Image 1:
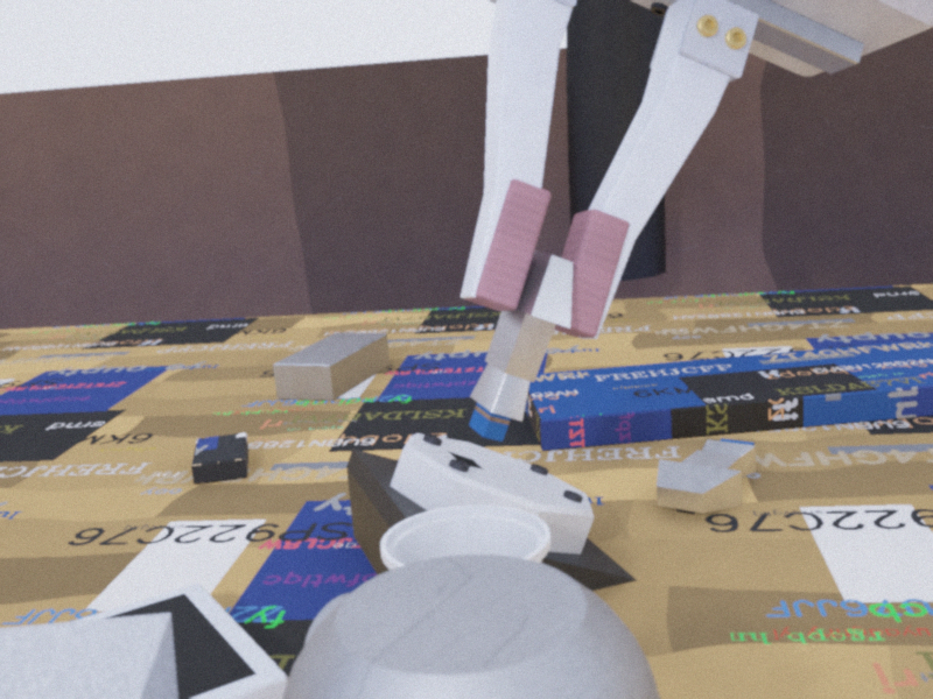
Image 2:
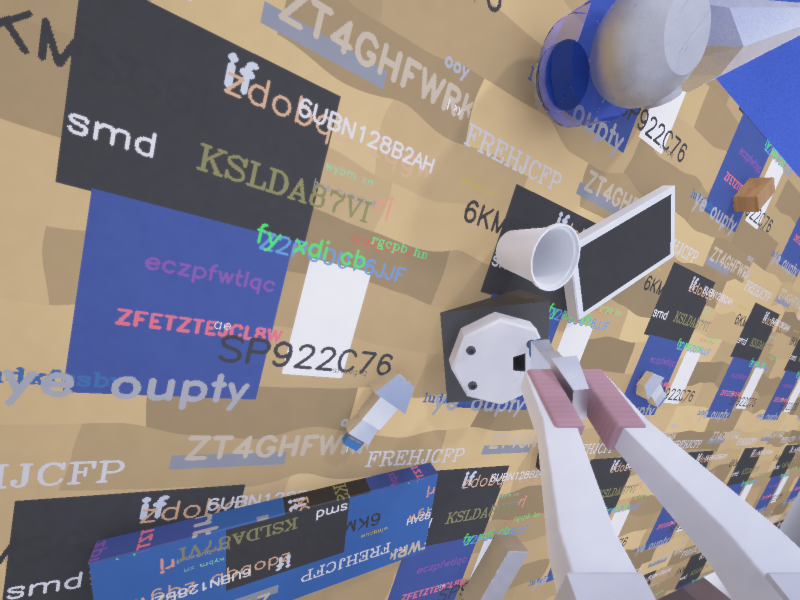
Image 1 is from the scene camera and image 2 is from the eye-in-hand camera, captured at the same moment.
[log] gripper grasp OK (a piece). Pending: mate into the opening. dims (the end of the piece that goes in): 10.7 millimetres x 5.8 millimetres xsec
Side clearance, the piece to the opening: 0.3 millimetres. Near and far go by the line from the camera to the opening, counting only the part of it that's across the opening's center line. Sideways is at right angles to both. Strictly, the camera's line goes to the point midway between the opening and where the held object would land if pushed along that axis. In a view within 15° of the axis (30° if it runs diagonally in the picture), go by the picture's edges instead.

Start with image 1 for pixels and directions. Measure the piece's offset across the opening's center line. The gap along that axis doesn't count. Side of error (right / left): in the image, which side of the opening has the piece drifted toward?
Right

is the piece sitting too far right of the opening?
yes

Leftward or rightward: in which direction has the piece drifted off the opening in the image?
Rightward

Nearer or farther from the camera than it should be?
nearer

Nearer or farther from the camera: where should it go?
farther
